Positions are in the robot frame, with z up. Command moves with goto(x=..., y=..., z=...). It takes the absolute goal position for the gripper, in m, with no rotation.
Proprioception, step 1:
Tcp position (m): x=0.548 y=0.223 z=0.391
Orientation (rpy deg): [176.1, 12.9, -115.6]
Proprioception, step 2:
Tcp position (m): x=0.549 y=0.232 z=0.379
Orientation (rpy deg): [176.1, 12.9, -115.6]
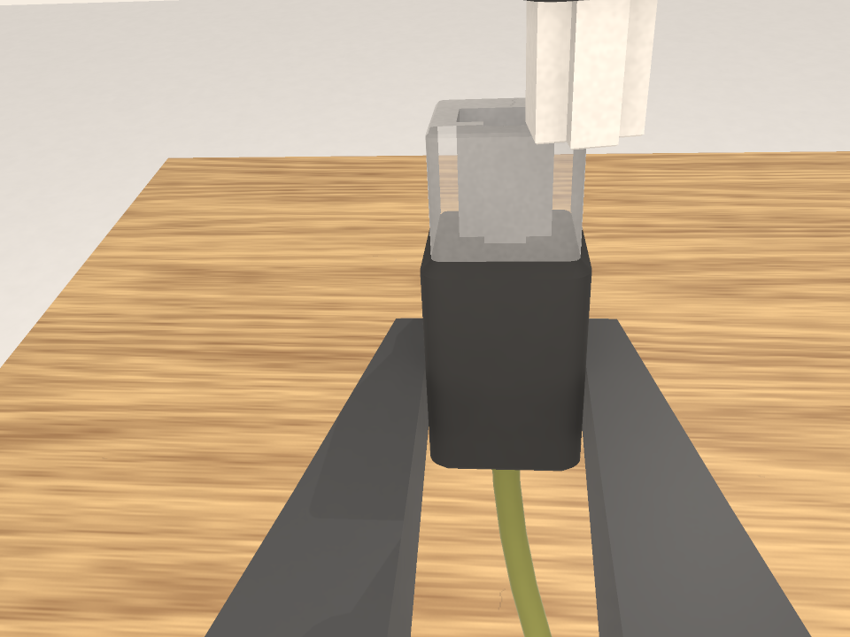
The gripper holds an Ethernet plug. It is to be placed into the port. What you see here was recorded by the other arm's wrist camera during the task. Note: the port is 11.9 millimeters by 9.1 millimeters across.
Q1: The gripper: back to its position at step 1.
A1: goto(x=0.548, y=0.223, z=0.391)
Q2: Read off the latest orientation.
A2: [176.1, 12.9, -115.6]
